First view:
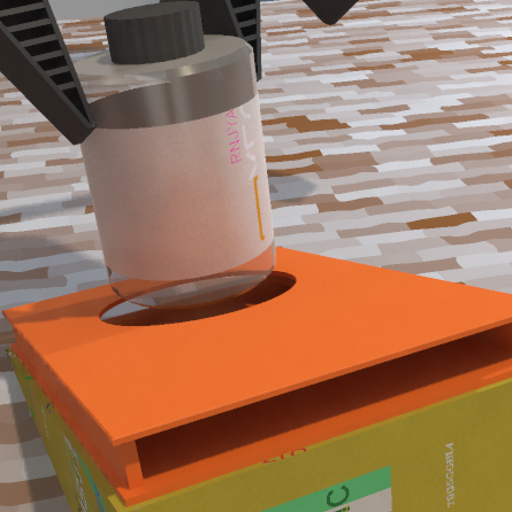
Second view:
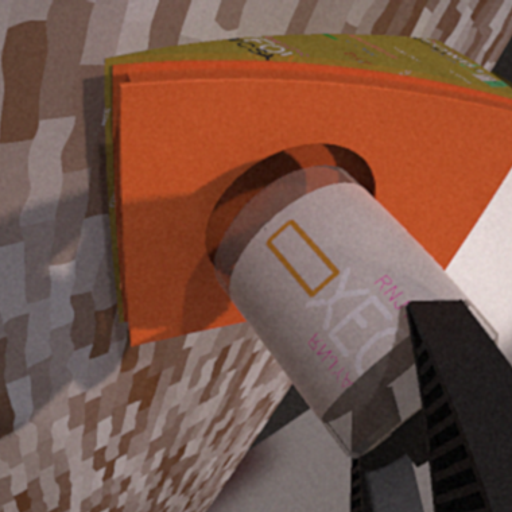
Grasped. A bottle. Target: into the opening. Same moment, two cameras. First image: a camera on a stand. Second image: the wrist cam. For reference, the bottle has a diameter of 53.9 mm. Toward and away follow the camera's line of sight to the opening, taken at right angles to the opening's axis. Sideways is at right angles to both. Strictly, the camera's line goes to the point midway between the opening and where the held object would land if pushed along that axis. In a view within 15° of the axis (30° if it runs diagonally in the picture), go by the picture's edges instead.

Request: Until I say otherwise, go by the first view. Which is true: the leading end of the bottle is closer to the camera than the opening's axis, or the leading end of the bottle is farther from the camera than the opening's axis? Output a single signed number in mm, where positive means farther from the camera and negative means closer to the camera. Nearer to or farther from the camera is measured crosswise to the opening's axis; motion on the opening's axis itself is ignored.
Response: +7.6
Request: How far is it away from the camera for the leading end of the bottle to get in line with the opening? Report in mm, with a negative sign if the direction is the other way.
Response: -7.6
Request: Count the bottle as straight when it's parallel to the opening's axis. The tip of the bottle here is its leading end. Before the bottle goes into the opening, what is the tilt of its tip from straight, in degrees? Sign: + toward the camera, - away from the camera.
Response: -13°
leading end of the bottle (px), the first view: [193, 273]
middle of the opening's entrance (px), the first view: [197, 295]
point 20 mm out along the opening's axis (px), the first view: [185, 233]
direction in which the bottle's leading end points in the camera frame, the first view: [0.13, 0.88, 0.45]
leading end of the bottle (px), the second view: [284, 229]
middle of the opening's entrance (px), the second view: [295, 221]
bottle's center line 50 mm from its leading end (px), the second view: [386, 349]
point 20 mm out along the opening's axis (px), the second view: [321, 263]
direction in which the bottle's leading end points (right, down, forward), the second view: [-0.56, -0.77, 0.30]
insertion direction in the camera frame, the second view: [-0.38, -0.82, 0.43]
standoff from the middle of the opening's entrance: 6.0 mm
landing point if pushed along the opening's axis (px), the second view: [277, 217]
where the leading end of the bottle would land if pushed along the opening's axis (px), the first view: [197, 290]
